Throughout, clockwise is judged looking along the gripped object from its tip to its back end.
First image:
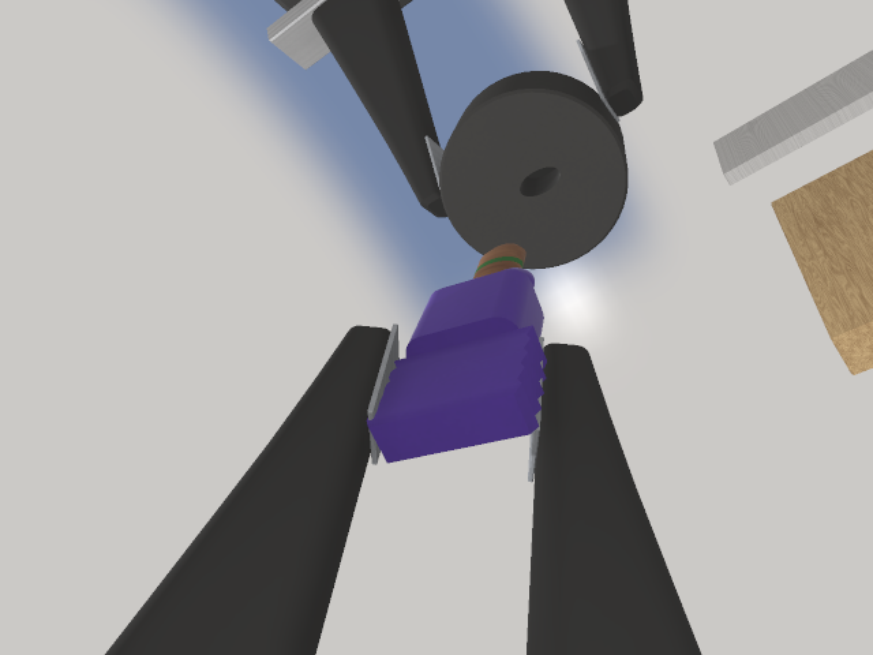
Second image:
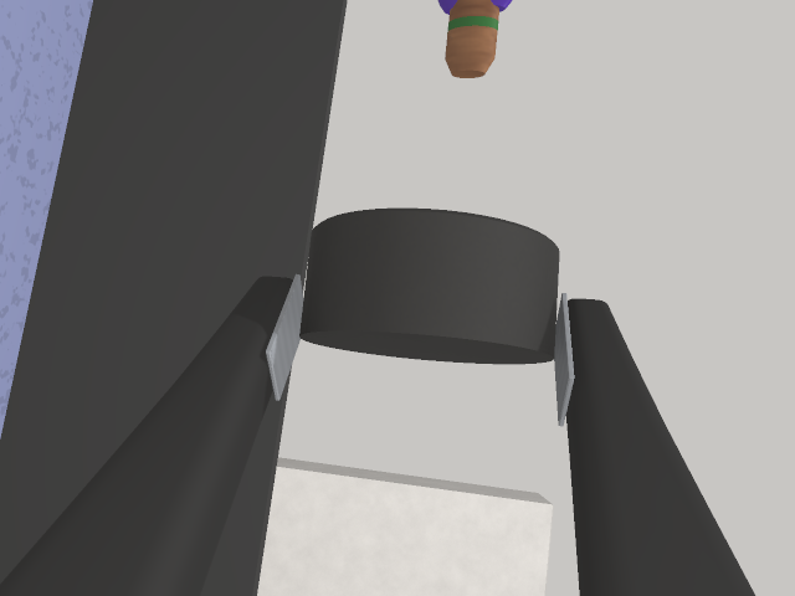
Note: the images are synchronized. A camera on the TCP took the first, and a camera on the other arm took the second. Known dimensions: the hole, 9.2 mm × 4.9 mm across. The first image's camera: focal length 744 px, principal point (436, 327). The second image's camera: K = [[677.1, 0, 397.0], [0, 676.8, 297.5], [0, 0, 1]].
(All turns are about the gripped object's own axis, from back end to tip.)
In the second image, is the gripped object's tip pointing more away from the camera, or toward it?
Toward

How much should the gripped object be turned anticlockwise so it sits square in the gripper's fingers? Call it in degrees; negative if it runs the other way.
24

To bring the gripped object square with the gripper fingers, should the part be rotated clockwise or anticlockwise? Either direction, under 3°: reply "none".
Anticlockwise
